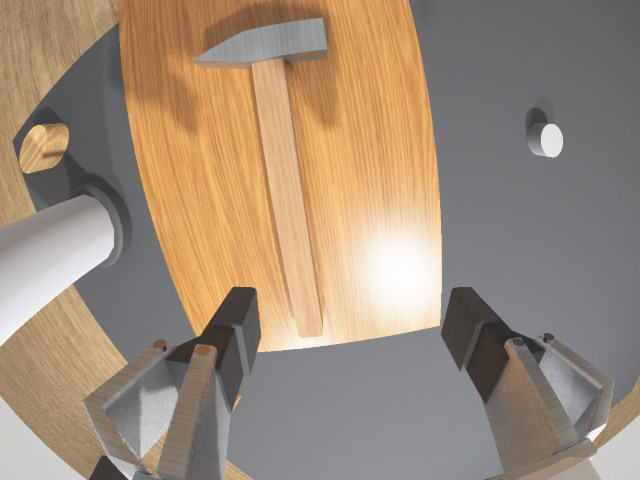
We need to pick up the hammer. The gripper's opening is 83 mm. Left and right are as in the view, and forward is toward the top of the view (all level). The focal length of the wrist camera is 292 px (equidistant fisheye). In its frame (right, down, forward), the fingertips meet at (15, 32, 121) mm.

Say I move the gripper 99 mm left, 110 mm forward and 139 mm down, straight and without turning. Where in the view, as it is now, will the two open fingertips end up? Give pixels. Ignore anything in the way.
(177, 103) and (269, 94)

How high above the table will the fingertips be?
-1 mm

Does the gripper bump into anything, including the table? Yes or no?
Yes

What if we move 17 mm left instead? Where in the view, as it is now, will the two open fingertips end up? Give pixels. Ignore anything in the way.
(221, 311) and (410, 314)

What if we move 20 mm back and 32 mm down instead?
(273, 311) and (419, 311)

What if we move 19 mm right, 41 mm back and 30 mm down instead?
(308, 343) and (443, 339)

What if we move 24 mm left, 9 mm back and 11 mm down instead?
(218, 314) and (388, 318)

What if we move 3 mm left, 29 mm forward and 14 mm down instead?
(252, 238) and (438, 241)

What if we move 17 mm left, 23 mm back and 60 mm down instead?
(254, 290) and (381, 291)

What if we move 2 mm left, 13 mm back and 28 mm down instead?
(268, 304) and (420, 305)

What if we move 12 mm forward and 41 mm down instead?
(271, 253) and (422, 254)
